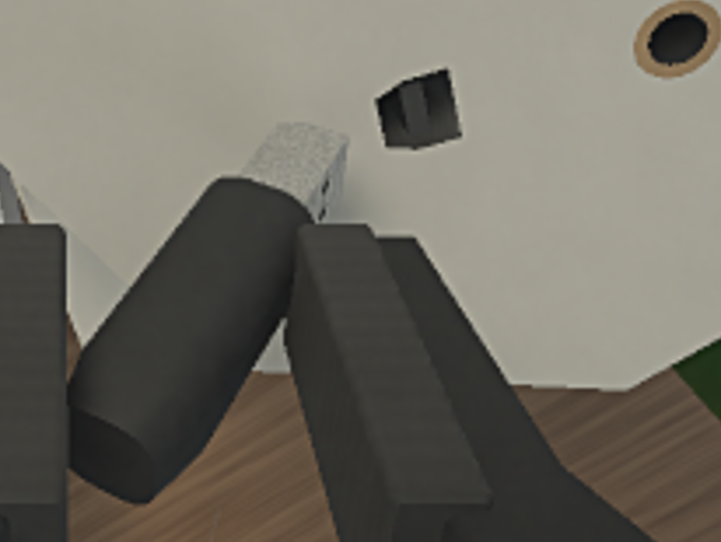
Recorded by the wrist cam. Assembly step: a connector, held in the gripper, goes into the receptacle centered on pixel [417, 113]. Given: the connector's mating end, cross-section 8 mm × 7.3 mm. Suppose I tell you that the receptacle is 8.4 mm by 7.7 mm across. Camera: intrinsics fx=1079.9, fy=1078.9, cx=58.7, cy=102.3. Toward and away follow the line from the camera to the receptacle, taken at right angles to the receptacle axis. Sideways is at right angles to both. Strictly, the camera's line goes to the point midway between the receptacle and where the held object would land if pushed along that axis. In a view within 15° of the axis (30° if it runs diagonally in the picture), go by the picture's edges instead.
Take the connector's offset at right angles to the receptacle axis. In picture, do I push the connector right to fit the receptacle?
Yes
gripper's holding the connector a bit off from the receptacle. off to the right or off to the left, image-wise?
to the left
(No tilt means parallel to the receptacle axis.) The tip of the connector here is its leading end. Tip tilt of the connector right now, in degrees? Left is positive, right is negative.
-33°
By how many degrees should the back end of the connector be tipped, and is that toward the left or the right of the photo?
33°, toward the right.
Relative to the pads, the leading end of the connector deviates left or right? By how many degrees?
32 deg right
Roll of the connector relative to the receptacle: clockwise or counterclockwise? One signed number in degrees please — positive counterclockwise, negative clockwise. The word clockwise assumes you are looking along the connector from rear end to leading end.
-19
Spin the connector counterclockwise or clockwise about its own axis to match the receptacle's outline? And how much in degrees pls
19 deg counterclockwise
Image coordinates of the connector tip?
(310, 155)
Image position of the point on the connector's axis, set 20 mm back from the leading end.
(223, 281)
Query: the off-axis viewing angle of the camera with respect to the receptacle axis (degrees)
33
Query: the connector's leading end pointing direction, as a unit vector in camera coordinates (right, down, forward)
[0.53, -0.52, 0.67]
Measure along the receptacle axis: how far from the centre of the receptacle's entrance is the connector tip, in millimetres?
3.6 mm
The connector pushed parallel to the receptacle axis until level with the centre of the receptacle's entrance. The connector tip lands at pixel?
(303, 137)
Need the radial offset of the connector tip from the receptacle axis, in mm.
11.7
